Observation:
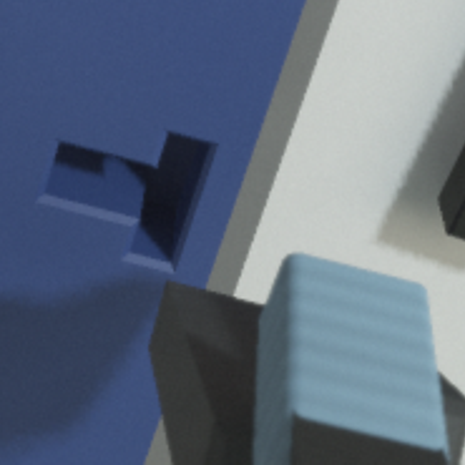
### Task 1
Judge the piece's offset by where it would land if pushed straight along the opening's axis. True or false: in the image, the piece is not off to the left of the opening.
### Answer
True

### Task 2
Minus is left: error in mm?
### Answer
18.2 mm

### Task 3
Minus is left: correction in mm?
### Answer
-18.2 mm

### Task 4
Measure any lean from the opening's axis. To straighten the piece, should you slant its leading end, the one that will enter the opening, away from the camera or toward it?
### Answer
toward

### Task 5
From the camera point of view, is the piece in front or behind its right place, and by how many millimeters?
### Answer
Behind, 4.1 mm

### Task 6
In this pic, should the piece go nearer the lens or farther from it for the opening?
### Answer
Nearer

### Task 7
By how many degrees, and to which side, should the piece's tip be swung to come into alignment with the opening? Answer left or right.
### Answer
5 degrees, right

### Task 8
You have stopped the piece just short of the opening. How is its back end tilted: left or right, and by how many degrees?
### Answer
Right, 5°
